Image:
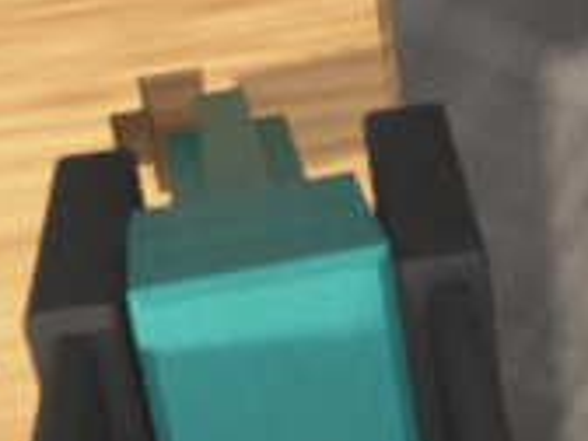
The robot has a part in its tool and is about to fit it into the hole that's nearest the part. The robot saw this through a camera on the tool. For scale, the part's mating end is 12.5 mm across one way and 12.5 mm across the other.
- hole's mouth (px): [179, 131]
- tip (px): [229, 147]
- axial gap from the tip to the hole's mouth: 4.7 mm
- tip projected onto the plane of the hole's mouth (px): [225, 127]
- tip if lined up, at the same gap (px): [181, 151]
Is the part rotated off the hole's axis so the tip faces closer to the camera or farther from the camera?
farther
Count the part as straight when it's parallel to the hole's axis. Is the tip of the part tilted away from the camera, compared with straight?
Yes
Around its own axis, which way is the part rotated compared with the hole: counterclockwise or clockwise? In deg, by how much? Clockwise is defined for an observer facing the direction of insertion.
counterclockwise, 0.8°
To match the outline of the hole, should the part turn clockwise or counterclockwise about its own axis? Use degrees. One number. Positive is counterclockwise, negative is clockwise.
-0.8
